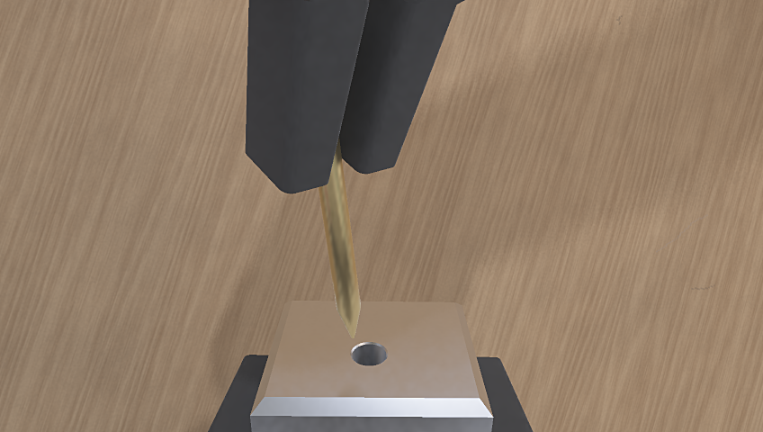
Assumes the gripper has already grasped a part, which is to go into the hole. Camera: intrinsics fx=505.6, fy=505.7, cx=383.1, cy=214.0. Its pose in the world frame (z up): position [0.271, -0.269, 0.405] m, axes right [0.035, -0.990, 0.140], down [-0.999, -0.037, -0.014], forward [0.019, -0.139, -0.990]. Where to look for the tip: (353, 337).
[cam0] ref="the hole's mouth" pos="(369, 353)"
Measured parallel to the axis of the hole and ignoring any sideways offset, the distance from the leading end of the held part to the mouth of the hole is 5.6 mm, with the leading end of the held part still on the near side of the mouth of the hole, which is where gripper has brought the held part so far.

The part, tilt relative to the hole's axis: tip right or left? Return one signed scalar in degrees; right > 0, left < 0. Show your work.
Tip at (353, 337)
20 mm back along its center line: (336, 222)
If it were straight, that would be at (352, 221)
The difference has a component of 15.6 px left
At about 7.0 px/mm, that's 15.6 / 7.0 = 2.2 mm
Its back end leans asin(2.2 / 20) = 6° that way, so its tip points right
Final answer: 6

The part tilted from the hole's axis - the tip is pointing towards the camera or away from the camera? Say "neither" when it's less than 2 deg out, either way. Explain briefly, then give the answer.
Tip at (353, 337)
20 mm back along its center line: (336, 222)
If it were straight, that would be at (352, 221)
The difference has a component of 0.4 px towards the camera
At about 2.79 px/mm, that's 0.4 / 2.79 = 0.1 mm
Its back end leans asin(0.1 / 20) = 0° that way
Final answer: neither

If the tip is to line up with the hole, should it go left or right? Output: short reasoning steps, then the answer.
Tip at (353, 337), hole at (369, 353)
Gap along the axis ≈ 5.6 mm
Pushed straight in, it lands at (353, 365)
Its miss has a component of 16.1 px left
Scale that way ≈ 6.04 px/mm
Offset = 16.1 / 6.04 = 2.7 mm
Final answer: right

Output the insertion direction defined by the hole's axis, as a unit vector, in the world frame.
[-0.92, -0.07, -0.40]

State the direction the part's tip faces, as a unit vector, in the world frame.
[-0.90, -0.18, -0.39]

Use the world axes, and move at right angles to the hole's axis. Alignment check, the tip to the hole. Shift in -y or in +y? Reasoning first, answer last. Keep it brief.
Move right ≈ 2.7 mm, along [0.03, -0.99, 0.10]
Move away from the camera ≈ 3.1 mm, along [0.40, -0.08, -0.91]
y: 2.7 × -0.99 + 3.1 × -0.08 = -2.9 mm
Final answer: -y

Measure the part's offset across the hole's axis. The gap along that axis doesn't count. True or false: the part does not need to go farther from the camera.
False

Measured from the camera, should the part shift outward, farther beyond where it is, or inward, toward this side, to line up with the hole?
Outward

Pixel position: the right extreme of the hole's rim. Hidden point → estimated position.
(386, 353)

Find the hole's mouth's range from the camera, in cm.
8.9 cm

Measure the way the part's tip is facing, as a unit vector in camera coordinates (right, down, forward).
[0.09, 0.92, 0.39]
